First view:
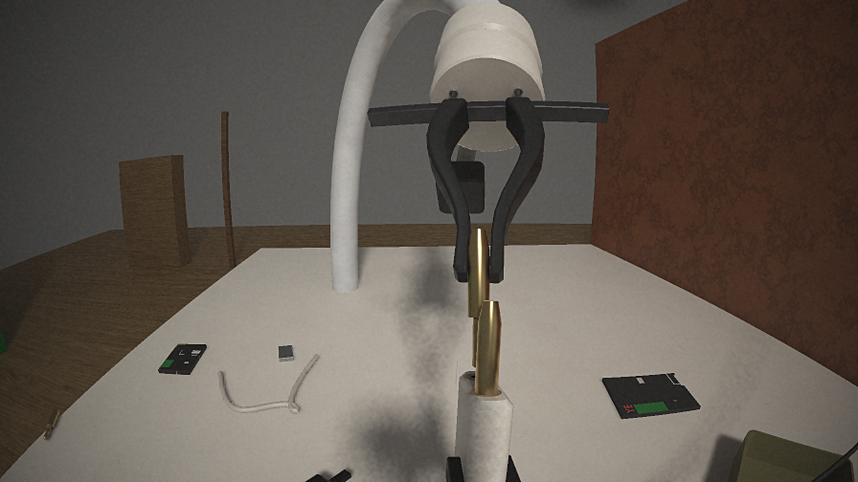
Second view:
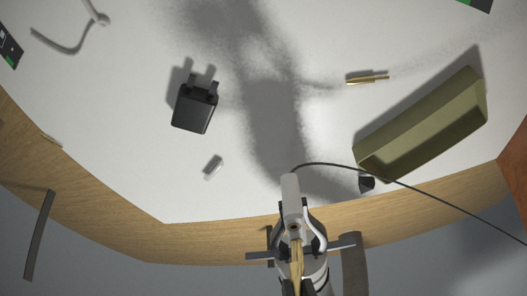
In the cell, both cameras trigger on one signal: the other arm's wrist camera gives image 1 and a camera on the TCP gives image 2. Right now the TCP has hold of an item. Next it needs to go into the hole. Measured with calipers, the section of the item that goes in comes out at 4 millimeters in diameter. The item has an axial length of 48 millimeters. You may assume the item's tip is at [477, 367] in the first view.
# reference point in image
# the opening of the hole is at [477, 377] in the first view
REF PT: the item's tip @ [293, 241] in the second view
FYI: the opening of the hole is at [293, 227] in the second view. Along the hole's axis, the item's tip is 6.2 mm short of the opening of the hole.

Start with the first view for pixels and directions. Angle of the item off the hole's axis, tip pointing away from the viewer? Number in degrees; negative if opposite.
0

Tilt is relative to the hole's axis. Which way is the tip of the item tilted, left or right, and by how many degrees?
Right, 2 degrees

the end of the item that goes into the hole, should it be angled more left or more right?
left

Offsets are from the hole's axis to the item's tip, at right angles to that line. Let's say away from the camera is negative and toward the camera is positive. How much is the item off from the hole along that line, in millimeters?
+9.0 mm

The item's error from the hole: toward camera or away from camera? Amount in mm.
Toward camera, 9.0 mm.
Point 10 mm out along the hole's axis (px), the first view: [478, 351]
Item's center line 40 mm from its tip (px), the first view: [478, 253]
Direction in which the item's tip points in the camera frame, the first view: [0.00, 0.99, -0.11]
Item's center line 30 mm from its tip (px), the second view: [296, 280]
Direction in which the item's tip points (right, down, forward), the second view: [0.04, -0.54, 0.84]
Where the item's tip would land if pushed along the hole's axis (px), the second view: [293, 234]
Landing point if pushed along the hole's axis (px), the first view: [476, 383]
